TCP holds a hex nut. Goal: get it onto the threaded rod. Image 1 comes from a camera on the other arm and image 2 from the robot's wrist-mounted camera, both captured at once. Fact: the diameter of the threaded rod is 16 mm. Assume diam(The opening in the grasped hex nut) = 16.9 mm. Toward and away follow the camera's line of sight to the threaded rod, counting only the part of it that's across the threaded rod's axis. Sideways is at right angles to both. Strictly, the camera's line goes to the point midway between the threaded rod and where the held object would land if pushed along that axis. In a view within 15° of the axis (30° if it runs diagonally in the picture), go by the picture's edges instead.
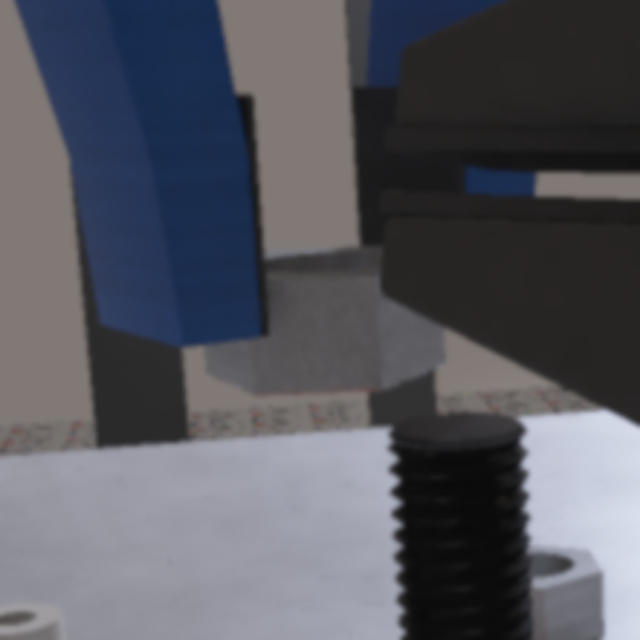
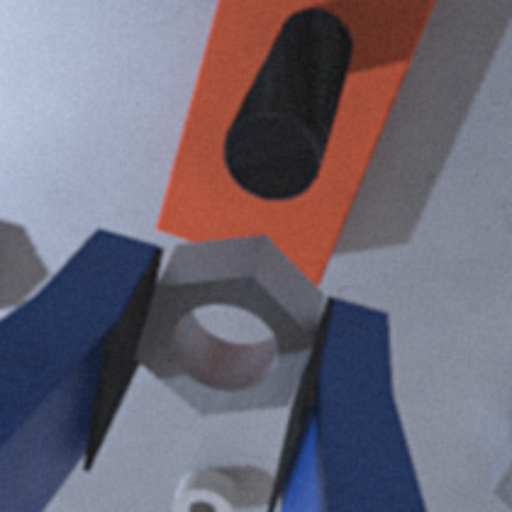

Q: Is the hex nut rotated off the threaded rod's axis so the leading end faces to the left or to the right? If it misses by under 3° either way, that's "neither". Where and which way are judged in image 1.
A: neither
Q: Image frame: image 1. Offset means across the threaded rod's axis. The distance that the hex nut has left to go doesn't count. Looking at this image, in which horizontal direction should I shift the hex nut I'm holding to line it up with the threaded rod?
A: To the right.
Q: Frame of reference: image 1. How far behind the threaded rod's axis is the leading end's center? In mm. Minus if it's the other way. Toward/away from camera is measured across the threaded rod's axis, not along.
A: 22.1
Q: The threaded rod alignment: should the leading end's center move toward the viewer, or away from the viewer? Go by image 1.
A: toward
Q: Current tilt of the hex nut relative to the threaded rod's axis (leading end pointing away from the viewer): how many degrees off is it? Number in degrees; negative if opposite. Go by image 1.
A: 2
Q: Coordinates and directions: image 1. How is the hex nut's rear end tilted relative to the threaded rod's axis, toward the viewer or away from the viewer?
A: toward
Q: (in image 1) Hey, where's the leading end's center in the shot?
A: (326, 370)
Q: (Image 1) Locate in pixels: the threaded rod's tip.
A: (456, 425)
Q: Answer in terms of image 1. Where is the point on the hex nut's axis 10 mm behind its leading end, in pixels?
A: (321, 291)
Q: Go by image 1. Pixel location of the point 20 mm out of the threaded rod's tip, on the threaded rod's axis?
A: (448, 247)
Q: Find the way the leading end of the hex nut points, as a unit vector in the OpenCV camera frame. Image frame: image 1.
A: [0.03, 0.97, 0.24]
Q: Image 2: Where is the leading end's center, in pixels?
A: (239, 303)
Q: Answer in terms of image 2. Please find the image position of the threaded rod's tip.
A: (271, 159)
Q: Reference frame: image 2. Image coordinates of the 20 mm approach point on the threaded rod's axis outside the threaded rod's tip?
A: (247, 220)
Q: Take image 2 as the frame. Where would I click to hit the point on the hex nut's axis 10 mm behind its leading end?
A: (229, 336)
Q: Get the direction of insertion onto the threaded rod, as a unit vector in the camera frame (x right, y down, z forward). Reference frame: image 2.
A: [0.00, -0.57, 0.82]
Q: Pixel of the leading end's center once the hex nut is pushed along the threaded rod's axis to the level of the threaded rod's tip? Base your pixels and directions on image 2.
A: (243, 293)
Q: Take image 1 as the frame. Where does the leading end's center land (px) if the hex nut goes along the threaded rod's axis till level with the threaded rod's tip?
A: (328, 394)
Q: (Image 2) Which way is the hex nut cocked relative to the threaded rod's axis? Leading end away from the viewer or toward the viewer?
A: away
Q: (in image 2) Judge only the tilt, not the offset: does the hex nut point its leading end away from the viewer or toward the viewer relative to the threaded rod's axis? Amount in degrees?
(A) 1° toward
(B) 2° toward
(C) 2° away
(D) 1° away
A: C
